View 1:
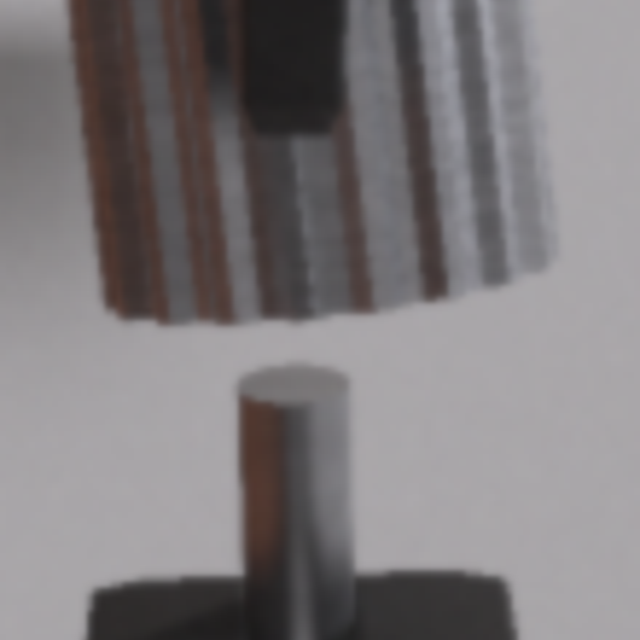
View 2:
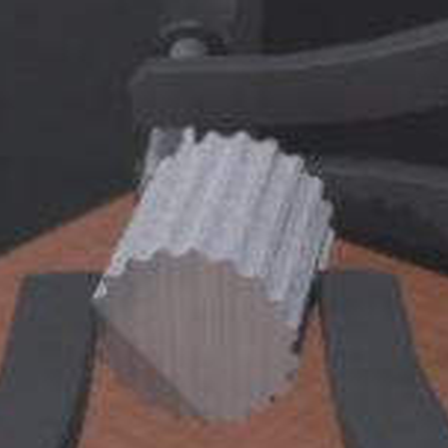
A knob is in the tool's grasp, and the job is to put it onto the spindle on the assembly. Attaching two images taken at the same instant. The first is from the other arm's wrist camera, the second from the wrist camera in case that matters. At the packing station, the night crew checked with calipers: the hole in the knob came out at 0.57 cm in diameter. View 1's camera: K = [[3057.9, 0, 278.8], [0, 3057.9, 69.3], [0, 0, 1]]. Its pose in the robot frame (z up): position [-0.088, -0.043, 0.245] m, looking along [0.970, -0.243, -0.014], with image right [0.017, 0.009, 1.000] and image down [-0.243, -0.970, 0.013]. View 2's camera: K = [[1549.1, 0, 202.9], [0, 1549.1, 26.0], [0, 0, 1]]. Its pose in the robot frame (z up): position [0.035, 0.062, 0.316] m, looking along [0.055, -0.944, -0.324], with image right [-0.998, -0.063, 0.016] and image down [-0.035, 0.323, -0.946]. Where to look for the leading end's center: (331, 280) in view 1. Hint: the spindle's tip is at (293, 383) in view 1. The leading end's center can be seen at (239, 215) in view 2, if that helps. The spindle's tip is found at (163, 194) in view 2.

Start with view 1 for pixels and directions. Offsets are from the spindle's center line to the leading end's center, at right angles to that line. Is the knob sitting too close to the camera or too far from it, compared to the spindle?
Too close
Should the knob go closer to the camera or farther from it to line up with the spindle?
Farther
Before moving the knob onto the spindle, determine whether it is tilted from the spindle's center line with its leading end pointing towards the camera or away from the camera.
towards
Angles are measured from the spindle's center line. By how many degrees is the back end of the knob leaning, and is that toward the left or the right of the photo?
5°, toward the left.
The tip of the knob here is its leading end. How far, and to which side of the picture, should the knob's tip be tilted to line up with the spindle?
5° to the left
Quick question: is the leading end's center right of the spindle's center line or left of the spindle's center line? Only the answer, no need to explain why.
right
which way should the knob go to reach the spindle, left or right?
left
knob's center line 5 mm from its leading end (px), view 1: (318, 168)
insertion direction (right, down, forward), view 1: [0.03, 0.97, 0.24]
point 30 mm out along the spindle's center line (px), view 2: (134, 344)
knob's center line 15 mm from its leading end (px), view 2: (207, 299)
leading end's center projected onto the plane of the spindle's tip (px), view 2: (242, 181)
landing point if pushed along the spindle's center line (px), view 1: (335, 449)
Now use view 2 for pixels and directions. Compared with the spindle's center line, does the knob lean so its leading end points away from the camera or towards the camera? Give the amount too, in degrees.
6° towards
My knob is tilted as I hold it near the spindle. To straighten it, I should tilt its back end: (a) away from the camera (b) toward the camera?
b
